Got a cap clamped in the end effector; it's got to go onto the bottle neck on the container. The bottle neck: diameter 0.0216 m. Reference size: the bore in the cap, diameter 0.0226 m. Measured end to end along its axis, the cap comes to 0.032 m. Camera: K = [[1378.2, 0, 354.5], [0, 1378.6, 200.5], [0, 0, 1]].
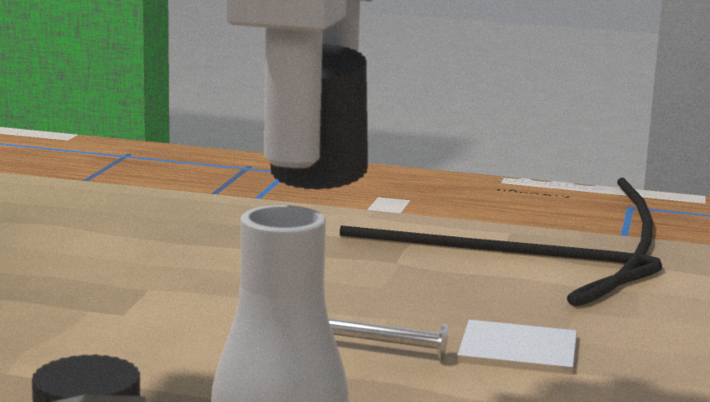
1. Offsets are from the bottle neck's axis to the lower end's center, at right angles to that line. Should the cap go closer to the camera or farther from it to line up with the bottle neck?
Closer
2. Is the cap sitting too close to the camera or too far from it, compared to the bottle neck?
Too far
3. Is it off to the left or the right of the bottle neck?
right
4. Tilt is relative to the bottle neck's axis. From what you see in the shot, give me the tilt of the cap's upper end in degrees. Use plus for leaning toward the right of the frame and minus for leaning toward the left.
-3°
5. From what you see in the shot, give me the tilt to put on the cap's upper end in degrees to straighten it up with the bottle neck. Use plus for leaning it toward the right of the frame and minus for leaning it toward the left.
3°
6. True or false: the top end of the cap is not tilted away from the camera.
True
